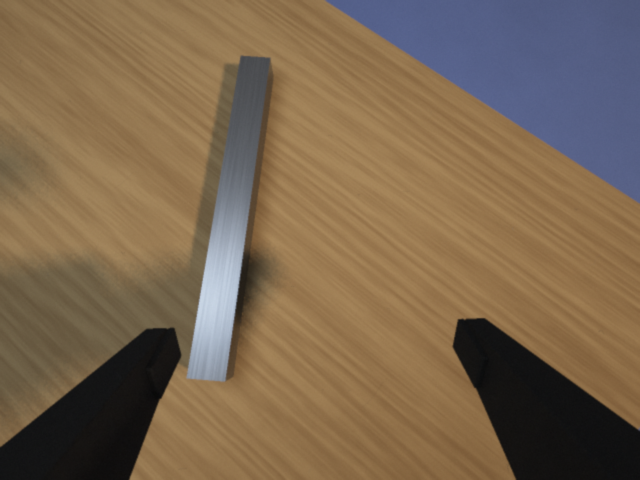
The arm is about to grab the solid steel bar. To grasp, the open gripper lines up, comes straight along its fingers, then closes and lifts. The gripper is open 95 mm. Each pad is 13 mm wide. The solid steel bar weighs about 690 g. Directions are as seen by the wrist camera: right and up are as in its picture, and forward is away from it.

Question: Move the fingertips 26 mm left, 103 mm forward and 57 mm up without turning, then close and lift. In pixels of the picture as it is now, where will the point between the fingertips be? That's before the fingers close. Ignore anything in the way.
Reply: (278, 203)

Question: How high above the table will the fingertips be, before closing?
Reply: 13 mm

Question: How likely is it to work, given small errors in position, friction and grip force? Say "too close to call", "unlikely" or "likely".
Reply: likely

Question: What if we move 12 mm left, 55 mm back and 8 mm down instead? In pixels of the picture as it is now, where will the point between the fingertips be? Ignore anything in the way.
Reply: (249, 468)

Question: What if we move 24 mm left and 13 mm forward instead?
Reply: (255, 327)

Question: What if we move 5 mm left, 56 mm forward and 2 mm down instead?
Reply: (307, 308)

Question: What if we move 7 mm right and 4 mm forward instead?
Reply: (336, 333)
